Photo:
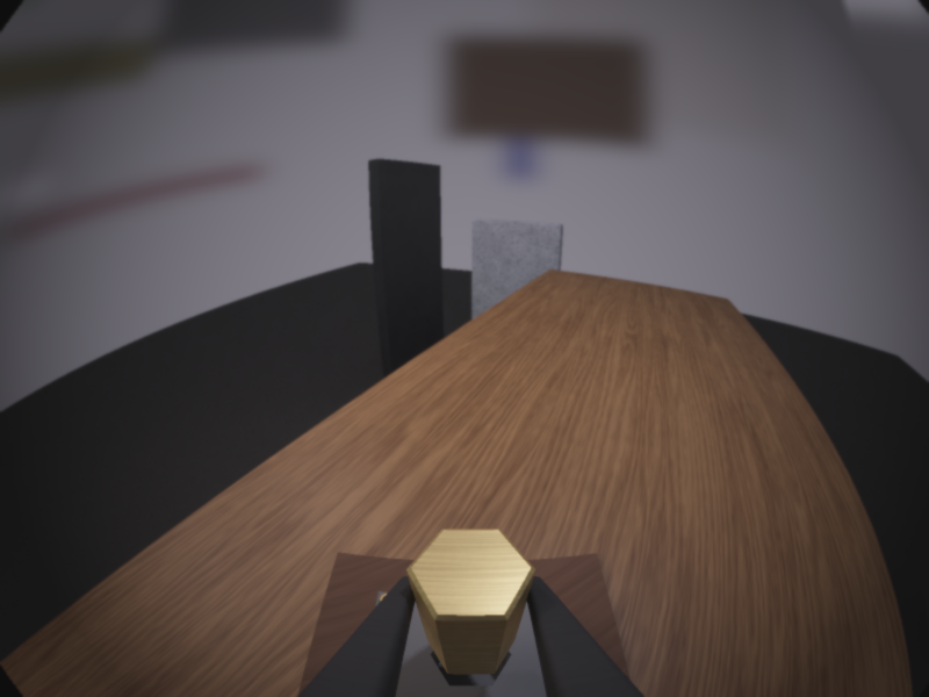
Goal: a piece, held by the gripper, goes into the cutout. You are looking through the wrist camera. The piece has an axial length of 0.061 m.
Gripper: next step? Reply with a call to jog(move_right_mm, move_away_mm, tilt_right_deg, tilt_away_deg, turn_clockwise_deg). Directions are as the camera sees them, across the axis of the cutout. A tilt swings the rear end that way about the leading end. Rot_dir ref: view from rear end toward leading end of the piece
jog(-0.1, 0.2, 0, 0, 0)

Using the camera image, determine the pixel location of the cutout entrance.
(470, 655)

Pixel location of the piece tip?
(471, 642)

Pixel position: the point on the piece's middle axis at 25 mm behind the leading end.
(471, 620)

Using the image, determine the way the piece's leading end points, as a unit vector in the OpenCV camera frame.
[0.00, 0.91, 0.41]

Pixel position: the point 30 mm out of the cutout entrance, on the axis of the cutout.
(470, 634)

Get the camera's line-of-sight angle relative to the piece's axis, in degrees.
18

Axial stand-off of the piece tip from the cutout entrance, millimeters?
21.2 mm

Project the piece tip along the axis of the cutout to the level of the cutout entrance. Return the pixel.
(471, 656)
